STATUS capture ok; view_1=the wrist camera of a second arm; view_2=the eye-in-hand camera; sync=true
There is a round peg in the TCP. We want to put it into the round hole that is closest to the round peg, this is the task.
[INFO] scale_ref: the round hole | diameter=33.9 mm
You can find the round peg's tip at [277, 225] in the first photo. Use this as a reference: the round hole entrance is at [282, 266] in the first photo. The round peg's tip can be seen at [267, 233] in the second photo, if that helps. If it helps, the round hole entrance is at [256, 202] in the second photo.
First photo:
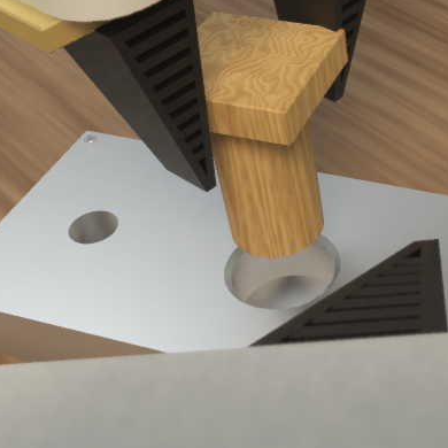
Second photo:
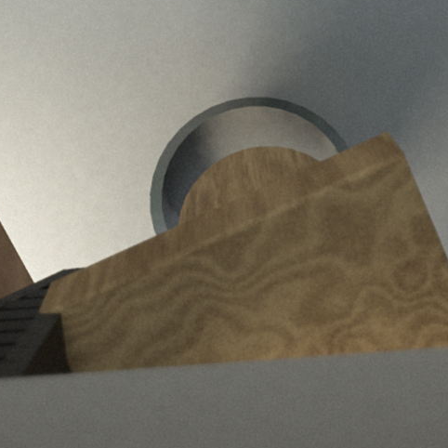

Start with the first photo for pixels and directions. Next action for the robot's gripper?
It's lined up and straight, so guide it straight in.
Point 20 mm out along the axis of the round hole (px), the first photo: [273, 221]
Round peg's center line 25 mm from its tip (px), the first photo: [265, 162]
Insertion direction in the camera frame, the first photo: [0.04, 0.73, 0.68]
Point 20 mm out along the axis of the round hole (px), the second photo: [261, 236]
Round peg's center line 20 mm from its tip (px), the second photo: [274, 274]
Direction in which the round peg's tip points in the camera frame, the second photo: [0.00, -0.31, 0.95]
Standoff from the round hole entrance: 17.7 mm
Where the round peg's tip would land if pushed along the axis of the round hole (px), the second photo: [262, 204]
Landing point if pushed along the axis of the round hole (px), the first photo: [285, 265]

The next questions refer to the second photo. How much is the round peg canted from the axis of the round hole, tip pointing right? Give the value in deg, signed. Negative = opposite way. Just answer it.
0
